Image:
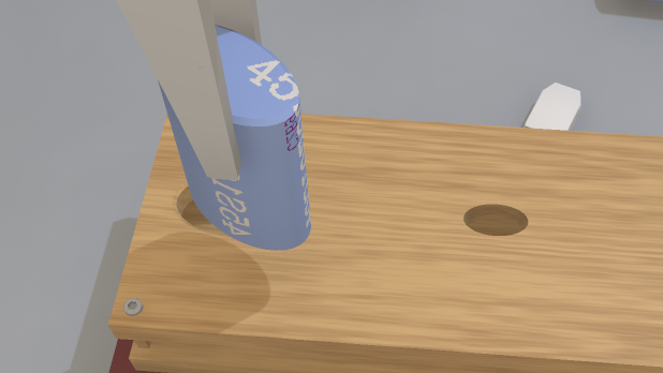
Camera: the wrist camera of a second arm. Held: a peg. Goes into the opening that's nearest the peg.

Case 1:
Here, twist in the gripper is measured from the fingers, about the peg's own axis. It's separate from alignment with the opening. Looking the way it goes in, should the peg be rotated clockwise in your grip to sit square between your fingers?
No
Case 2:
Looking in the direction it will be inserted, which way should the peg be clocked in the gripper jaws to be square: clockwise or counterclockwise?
Counterclockwise
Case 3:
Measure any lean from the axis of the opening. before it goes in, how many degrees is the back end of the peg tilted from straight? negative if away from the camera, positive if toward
+3.4°
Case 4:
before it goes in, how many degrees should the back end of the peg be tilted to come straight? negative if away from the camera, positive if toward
-3.4°
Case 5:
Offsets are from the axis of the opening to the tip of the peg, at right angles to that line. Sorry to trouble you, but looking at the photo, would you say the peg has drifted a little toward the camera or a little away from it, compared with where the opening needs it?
toward
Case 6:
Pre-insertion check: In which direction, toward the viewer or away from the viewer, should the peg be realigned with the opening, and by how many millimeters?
Away from the viewer, 18.0 mm
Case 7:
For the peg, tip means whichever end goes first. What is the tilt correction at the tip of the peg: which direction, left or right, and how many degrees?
Right, 2.5°
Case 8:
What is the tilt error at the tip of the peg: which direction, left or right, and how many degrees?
Left, 2.5°
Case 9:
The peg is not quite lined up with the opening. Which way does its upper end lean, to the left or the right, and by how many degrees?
To the right, 2.5°
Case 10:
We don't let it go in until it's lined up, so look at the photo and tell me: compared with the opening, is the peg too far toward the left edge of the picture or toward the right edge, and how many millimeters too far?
Toward the right edge, 2.5 mm
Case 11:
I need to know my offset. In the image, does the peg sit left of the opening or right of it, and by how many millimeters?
Right of it, 2.5 mm
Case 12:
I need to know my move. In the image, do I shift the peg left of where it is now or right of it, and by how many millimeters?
Left of it, 2.5 mm
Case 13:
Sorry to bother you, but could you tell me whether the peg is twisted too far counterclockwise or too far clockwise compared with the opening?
Clockwise
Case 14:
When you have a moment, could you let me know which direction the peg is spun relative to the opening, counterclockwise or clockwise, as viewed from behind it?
Clockwise
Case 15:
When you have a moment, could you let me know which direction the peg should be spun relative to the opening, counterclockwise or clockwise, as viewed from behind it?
Counterclockwise
